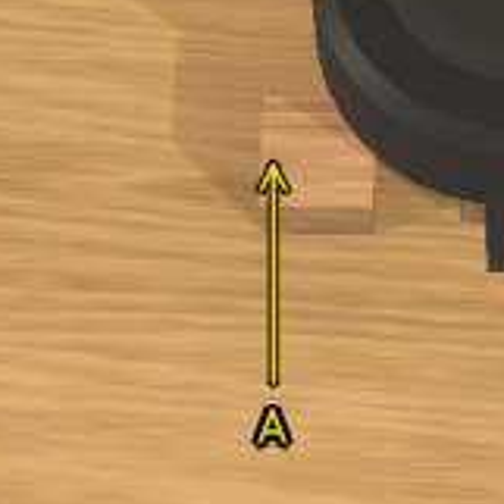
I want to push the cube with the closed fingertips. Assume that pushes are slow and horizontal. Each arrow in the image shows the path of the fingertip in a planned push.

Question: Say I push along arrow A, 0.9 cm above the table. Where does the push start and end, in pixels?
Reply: From (273, 383) to (273, 165)

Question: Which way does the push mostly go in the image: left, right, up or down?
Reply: up

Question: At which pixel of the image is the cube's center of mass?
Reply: (318, 166)

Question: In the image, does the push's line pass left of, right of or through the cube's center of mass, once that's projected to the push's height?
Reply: Left of it

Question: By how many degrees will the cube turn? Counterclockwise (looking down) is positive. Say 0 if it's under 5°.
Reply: -55
